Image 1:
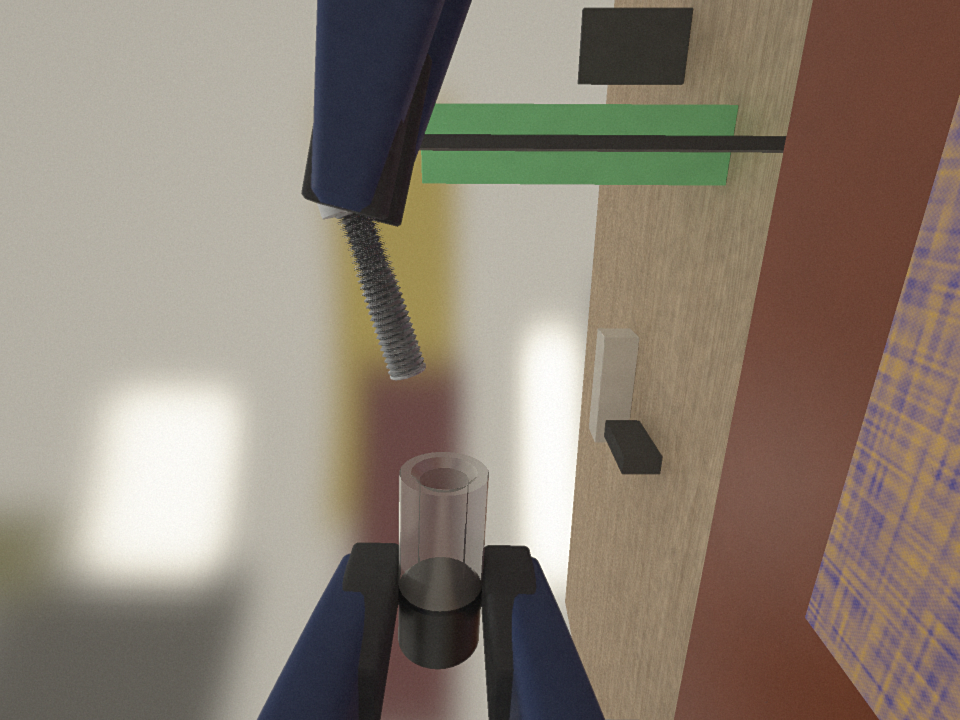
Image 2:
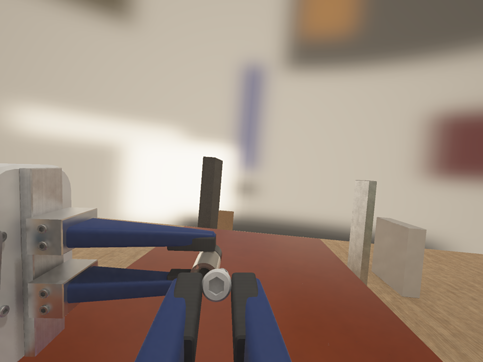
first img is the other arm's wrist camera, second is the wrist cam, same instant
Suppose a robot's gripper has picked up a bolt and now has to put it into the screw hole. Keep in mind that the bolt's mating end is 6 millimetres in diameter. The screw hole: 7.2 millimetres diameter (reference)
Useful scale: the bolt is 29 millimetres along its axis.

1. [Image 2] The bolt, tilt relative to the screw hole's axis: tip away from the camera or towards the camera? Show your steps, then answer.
If it were straight, the bolt would be seen about 25° from end-on
It's seen about 7° from end-on
Its rear end leans 25 - 7 = 18° towards the camera, so its tip points away from the camera
So: Away
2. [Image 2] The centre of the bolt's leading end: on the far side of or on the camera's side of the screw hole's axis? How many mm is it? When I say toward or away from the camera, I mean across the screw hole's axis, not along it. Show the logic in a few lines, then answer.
Image 2: tip at (221, 275), screw hole at (203, 276)
Image 1: tip at (408, 373), screw hole at (444, 472)
Let g be the gap along the axis, d the offset away from image 2's camera, and s the offset to the right in image 2
s ≈ 7.6 mm
In image 2 it looks -2.5 mm out along the axis: 0.43 g + 0.9 d - 0.06 s = -2.5
In image 1 it looks 14.8 mm out along the axis: 0.88 g - 0.1 d + 0.46 s = 14.8
Solving: g = 11.9 mm, d = -8.0 mm
So: Camera's side, 8.0 mm
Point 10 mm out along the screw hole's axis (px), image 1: (446, 407)
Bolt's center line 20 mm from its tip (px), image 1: (366, 245)
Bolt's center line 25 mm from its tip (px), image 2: (217, 284)
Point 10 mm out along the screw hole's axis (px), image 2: (200, 286)
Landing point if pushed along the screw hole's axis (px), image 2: (223, 264)
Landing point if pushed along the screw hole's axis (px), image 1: (407, 443)
